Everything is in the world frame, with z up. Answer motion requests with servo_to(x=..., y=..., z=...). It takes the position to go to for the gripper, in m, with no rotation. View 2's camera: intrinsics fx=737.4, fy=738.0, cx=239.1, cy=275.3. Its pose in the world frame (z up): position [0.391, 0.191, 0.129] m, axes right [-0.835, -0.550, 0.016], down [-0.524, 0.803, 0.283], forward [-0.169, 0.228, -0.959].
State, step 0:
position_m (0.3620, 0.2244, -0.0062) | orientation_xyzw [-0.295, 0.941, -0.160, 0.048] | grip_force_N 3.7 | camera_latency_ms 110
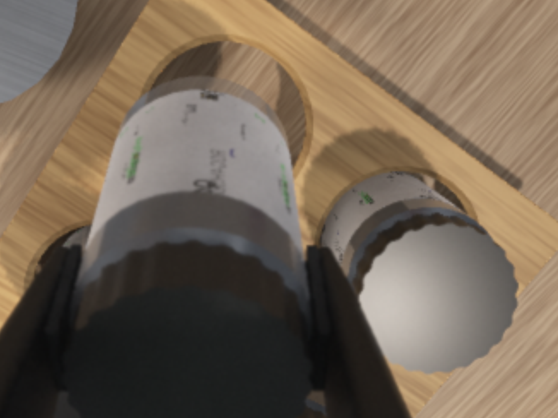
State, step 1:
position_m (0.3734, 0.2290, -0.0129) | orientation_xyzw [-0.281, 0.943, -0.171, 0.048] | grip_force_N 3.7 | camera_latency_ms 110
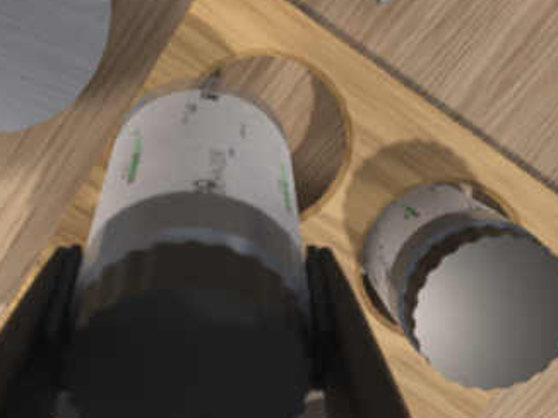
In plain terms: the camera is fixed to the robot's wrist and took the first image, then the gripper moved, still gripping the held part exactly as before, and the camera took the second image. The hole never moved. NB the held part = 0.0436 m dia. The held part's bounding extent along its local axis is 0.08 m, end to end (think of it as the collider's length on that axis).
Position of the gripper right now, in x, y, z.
(0.3734, 0.2290, -0.0129)
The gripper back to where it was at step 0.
servo_to(x=0.3620, y=0.2244, z=-0.0062)
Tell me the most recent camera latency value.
110 ms
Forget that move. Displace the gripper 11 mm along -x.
servo_to(x=0.3624, y=0.2290, z=-0.0129)
